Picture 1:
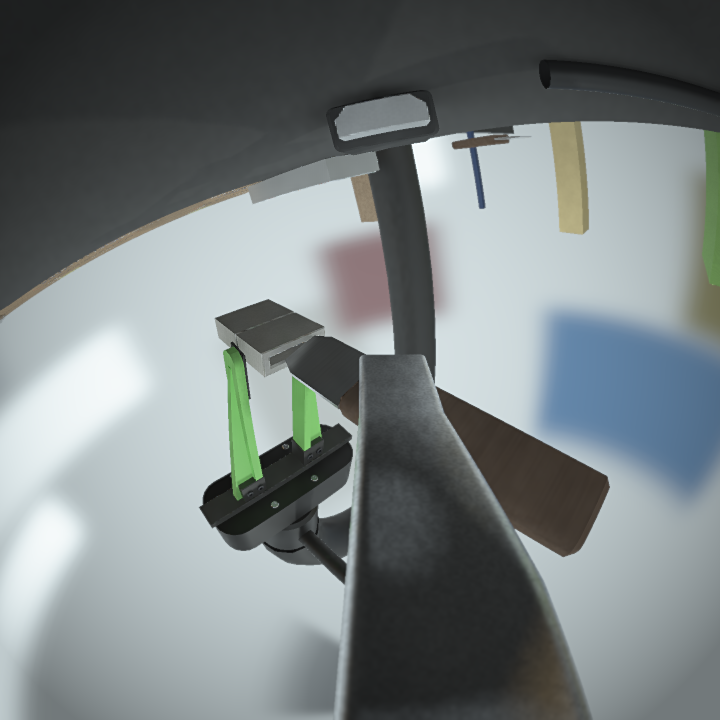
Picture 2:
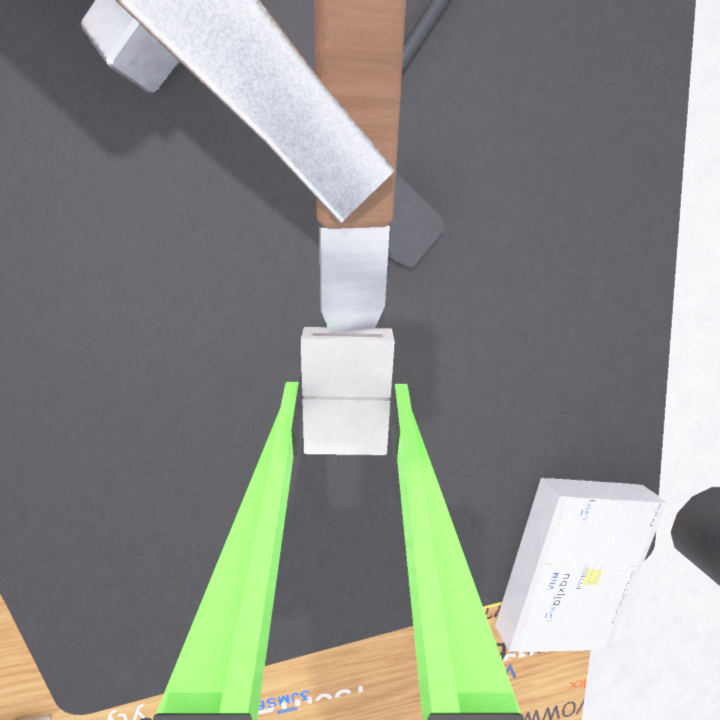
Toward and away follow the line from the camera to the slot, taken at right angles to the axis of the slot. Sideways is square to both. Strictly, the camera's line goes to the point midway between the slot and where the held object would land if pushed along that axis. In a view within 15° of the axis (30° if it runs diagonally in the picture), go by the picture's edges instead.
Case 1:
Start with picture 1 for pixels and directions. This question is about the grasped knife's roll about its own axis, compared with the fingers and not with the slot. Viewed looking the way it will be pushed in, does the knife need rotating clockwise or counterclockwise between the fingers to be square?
clockwise

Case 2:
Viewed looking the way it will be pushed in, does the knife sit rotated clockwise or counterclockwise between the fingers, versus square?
counterclockwise

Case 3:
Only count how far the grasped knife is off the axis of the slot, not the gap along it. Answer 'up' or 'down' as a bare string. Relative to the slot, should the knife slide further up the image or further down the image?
down

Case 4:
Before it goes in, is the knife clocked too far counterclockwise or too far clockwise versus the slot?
counterclockwise

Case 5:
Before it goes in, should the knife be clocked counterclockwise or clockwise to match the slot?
clockwise
